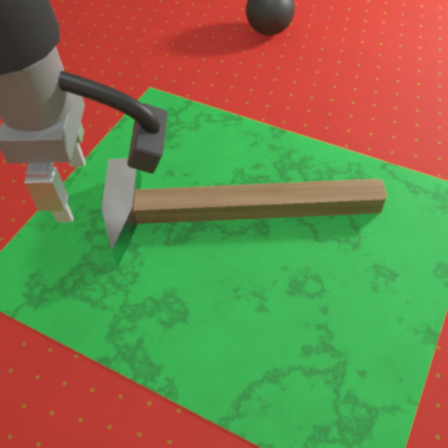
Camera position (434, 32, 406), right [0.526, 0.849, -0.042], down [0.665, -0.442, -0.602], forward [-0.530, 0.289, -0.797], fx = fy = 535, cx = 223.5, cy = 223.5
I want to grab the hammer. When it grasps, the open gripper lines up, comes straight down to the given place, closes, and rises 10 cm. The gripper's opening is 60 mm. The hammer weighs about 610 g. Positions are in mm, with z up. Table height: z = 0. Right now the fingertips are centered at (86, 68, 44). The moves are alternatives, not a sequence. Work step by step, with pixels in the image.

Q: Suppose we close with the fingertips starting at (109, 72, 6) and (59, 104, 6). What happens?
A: Open fingertips: (96, 231) and (105, 183)
Their height above the table: 6 mm
Way in: a finger hits the hammer at (108, 164).
Answer: A finger hits the hammer on the way in.

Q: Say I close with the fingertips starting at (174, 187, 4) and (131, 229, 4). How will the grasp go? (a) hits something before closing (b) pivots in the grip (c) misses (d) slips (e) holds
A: Open fingertips: (236, 225) and (248, 178)
Their height above the table: 4 mm
Way in: clear.
The fingers overlap it by 17 mm from their tips.
Width at the pads: 30 mm
Once gripped, the pads press on it about 15° from head-on.
Weight: about 610 g
Center of mass: (138, 202), 97 mm horizontally from the middle of where it's gripped
That's more twist than the pads can resist.
Answer: b

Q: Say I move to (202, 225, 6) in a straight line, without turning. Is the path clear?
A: Path of the gripper's tip: (72, 191) to (286, 225)
Height above the table: 44 mm to 6 mm
After 118 mm, a finger hits the hammer at (208, 186).
Answer: No.
